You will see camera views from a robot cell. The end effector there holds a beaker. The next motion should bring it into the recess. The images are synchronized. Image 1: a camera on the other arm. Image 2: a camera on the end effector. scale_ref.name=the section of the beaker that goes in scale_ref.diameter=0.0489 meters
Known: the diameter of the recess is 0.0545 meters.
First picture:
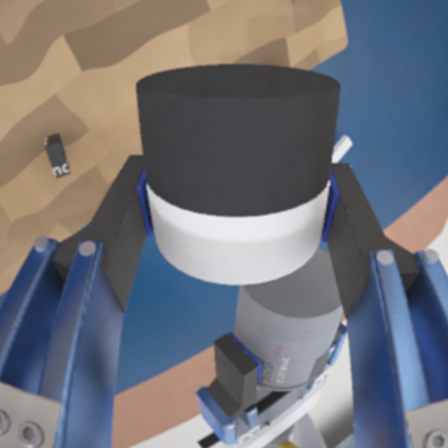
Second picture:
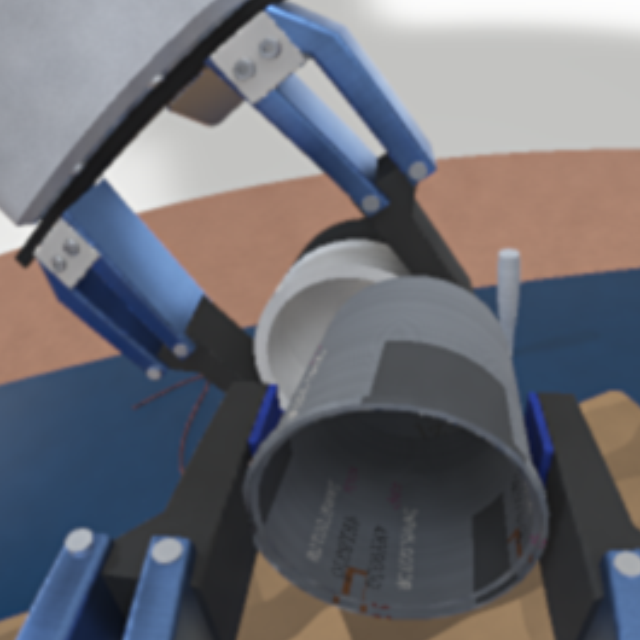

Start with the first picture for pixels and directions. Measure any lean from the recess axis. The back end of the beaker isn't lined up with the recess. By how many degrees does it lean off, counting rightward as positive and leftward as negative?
-3°

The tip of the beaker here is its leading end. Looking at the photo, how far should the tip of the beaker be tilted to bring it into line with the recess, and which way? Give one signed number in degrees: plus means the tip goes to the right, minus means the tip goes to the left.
-3°

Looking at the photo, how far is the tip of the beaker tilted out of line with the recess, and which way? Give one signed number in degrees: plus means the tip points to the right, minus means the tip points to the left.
3°

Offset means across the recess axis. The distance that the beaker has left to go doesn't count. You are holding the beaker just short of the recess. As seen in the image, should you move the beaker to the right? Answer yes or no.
No

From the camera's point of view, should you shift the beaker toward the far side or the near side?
The near side
